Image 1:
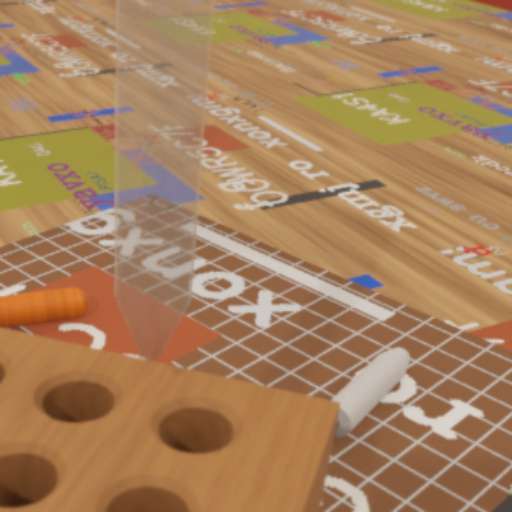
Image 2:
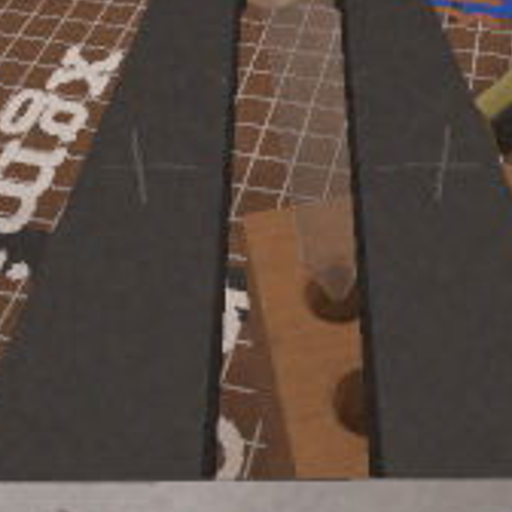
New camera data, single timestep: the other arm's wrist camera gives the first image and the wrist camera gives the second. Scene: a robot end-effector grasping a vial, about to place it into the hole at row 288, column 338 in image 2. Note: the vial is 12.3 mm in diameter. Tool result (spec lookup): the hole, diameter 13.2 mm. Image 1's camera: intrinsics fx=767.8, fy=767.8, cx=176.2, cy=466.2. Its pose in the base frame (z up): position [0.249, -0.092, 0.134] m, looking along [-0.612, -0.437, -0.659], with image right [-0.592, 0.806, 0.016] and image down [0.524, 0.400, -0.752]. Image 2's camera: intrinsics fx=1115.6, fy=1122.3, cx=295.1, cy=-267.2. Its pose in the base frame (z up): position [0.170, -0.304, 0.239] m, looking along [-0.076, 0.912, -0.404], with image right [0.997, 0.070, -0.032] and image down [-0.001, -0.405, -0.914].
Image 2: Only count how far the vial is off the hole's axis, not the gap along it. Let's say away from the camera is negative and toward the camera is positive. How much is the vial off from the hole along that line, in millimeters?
+9.5 mm
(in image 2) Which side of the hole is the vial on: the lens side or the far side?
the lens side
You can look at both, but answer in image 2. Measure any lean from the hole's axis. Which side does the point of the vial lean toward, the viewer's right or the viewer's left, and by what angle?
The viewer's right, 4.5°
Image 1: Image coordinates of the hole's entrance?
(196, 424)
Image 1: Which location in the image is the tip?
(150, 356)
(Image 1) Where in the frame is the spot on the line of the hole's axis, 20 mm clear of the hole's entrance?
(200, 322)
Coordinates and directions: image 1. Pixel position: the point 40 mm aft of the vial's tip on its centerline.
(160, 98)
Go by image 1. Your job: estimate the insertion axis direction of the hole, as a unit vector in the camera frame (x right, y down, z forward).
[-0.02, 0.75, 0.66]
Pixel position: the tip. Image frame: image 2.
(338, 293)
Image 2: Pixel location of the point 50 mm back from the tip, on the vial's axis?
(310, 77)
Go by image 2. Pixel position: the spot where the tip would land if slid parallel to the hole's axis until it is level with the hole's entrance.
(339, 332)
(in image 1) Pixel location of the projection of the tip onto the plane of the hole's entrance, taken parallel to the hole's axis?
(150, 405)
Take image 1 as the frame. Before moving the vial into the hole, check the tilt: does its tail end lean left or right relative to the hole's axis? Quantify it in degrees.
Right, 2.3 deg
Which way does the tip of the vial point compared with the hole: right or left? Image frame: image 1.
Left
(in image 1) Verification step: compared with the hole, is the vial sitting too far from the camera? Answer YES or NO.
YES
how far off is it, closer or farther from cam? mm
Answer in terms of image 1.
farther, 5.2 mm
